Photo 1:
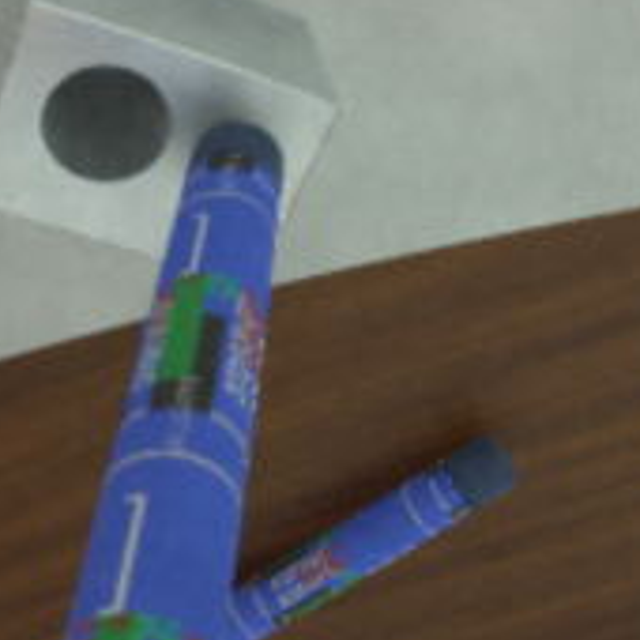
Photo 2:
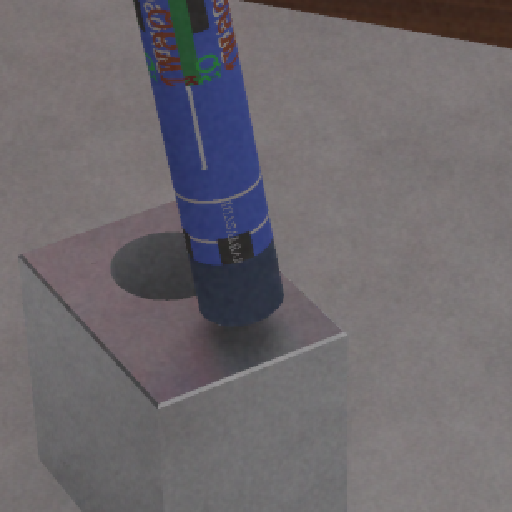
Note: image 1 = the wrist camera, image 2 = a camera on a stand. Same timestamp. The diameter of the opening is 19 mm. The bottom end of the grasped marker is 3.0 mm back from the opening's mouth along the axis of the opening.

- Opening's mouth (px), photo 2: (168, 265)
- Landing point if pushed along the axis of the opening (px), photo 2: (243, 321)
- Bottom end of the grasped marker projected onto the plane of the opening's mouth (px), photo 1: (237, 151)
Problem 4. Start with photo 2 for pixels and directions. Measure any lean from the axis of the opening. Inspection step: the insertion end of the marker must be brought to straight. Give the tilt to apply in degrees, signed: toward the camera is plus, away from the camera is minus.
-4°
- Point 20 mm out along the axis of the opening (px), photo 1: (101, 181)
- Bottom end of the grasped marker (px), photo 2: (242, 305)
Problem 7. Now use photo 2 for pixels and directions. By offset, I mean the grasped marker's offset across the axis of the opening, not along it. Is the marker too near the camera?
Yes
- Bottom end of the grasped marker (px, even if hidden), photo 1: (238, 159)
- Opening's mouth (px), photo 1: (105, 124)
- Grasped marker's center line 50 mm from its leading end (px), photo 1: (200, 356)
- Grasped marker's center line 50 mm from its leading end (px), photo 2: (185, 20)
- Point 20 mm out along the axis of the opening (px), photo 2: (162, 162)
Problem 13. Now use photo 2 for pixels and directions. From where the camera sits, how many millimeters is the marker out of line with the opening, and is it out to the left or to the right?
12 mm, to the right
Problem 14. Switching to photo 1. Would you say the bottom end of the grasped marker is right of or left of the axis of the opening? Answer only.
Right
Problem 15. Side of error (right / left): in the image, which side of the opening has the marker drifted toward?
Right
